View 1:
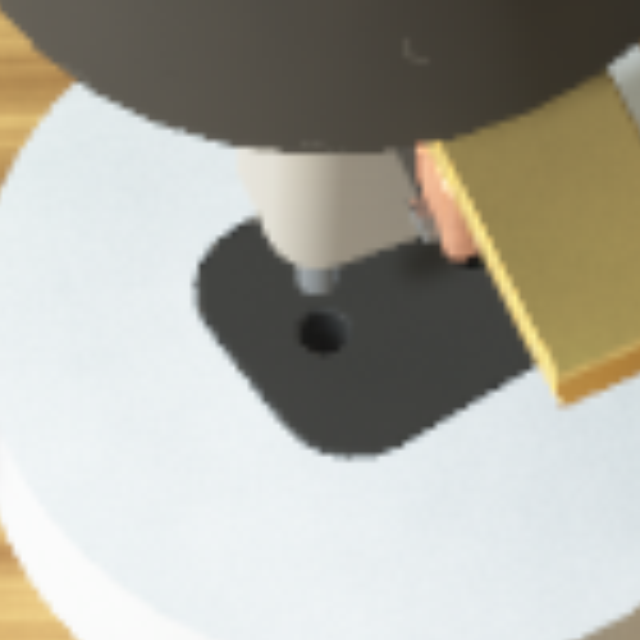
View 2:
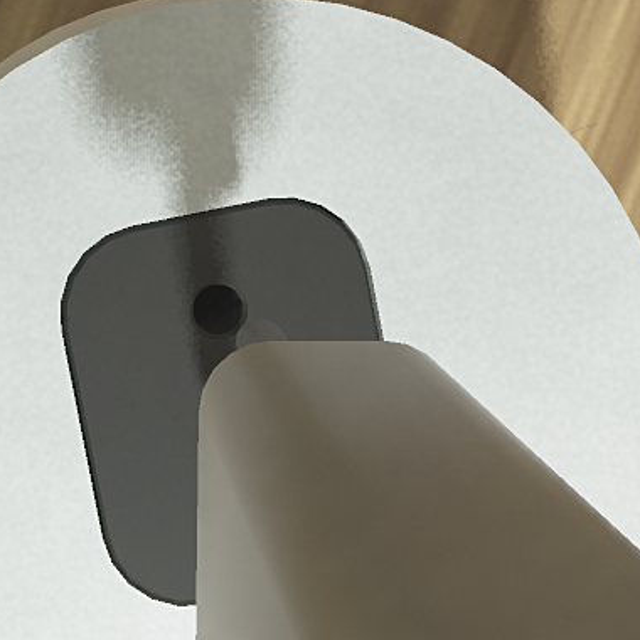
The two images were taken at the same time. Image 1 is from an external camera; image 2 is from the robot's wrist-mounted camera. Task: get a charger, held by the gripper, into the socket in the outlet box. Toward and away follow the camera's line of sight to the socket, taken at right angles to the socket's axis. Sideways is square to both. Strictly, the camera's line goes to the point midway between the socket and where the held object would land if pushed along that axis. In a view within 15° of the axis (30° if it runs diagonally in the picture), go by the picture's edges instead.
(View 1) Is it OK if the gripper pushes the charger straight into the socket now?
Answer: No. Twist the charger 12° counterclockwise, as seen from its rear end. Then slide it straight in.

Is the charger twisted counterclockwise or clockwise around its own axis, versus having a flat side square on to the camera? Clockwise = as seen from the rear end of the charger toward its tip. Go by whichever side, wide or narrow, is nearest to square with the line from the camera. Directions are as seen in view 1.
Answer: Counterclockwise
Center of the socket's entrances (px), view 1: [398, 287]
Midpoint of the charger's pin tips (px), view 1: [400, 250]
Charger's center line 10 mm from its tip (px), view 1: [404, 200]
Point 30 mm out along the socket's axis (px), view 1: [408, 139]
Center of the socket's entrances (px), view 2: [236, 402]
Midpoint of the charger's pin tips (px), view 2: [256, 442]
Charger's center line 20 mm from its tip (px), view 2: [330, 585]
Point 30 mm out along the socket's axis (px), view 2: [341, 605]
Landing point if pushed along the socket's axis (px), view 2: [236, 403]
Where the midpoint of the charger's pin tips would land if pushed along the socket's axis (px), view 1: [398, 288]
